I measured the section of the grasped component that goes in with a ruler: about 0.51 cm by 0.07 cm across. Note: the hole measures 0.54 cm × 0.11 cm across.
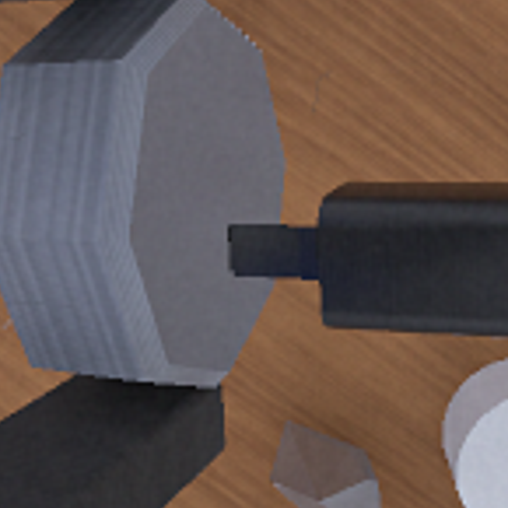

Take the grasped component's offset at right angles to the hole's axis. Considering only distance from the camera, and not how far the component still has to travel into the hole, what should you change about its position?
Move it farther from the camera
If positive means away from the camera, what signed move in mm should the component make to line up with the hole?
+18.6 mm
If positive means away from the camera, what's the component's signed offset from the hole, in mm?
-18.6 mm
